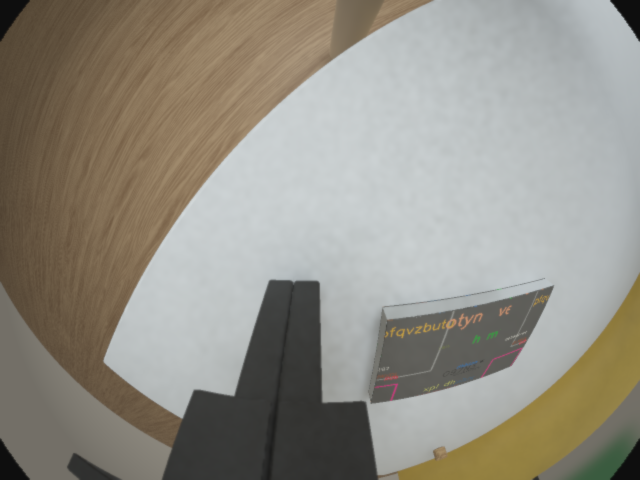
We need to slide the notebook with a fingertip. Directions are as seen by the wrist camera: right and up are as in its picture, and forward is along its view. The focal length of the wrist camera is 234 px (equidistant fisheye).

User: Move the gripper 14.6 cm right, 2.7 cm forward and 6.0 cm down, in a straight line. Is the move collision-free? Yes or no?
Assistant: No
